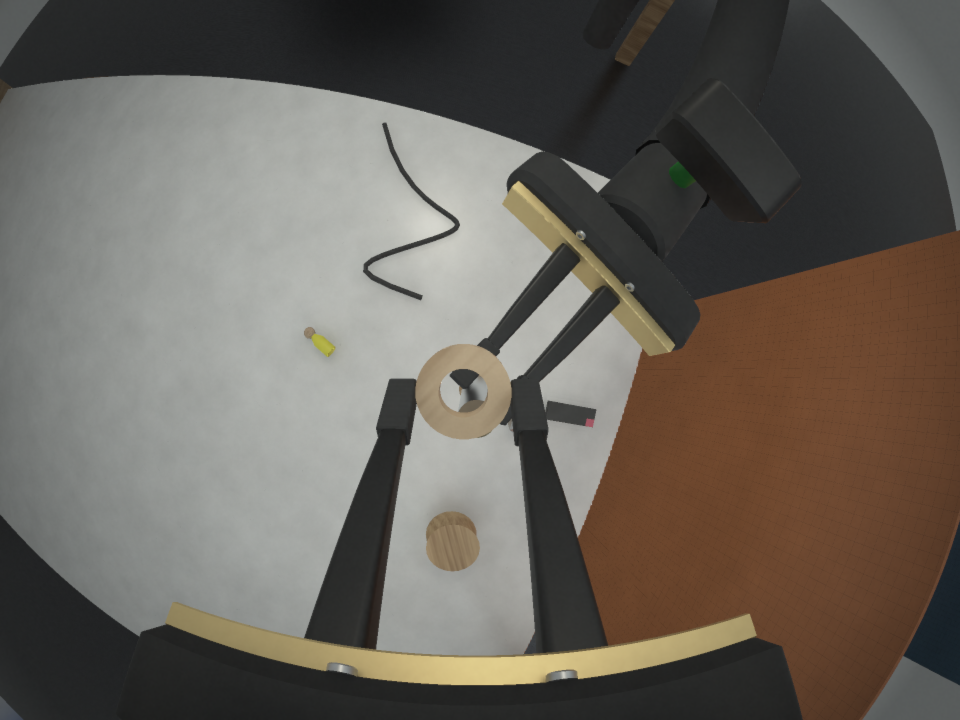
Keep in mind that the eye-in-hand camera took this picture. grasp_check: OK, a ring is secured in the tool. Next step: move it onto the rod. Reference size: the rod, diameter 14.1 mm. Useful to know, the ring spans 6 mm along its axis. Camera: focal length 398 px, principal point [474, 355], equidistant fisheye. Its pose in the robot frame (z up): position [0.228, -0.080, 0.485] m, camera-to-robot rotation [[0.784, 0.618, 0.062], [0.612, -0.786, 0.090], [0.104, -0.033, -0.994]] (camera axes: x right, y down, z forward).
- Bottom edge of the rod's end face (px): [476, 437]

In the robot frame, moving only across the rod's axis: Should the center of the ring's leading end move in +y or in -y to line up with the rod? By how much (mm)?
-y, 7 mm

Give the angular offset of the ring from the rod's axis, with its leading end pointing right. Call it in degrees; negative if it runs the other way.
0
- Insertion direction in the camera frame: [0.00, -0.10, 0.99]
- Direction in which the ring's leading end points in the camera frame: [0.00, -0.10, 0.99]
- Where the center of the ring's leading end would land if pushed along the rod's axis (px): [464, 383]
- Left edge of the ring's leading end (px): [418, 389]

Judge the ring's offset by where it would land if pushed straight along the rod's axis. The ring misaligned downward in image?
No

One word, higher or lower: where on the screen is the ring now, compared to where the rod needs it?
higher

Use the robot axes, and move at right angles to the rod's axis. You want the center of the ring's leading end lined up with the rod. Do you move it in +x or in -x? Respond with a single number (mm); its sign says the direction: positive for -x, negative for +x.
-11

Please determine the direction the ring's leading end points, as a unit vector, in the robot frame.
[0.00, 0.17, -0.99]

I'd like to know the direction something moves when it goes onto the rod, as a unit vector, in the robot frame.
[0.00, 0.17, -0.99]
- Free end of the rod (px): [476, 419]
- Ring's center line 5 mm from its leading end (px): [463, 392]
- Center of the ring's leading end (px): [463, 389]
